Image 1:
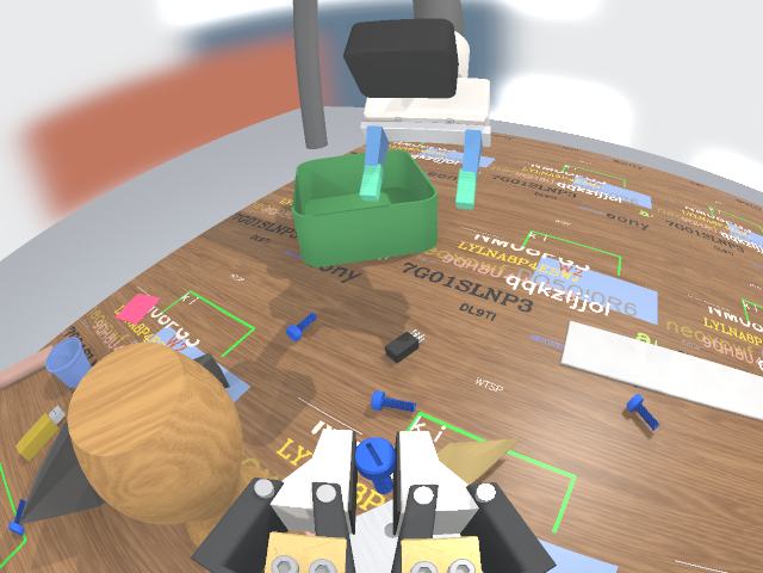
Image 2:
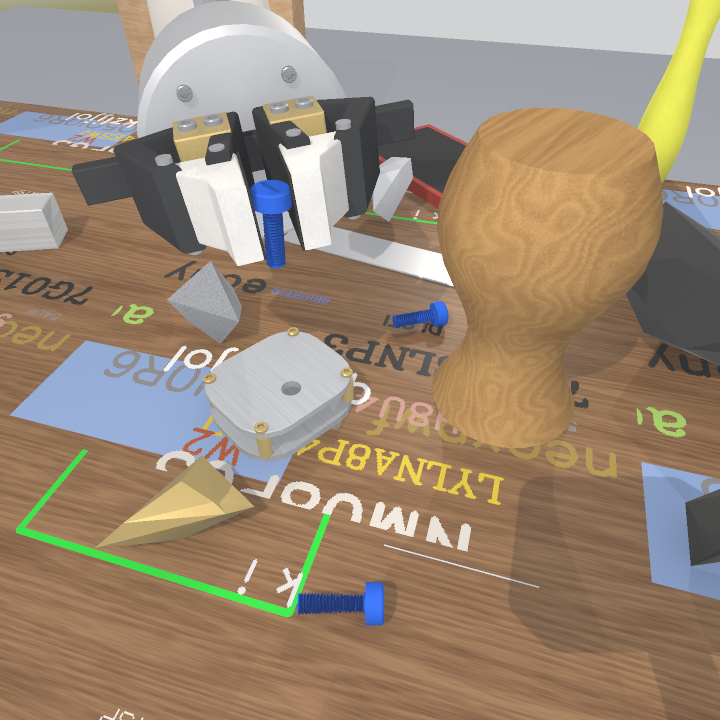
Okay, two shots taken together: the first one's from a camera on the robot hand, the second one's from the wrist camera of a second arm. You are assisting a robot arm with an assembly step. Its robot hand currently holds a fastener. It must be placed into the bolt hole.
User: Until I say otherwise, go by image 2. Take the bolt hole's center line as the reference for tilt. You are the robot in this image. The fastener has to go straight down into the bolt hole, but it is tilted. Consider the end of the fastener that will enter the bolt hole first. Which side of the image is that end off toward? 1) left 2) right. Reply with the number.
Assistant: 1
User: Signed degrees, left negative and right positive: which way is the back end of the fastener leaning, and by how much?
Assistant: +3°
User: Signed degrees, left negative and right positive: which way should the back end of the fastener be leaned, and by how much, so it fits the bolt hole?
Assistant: -3°
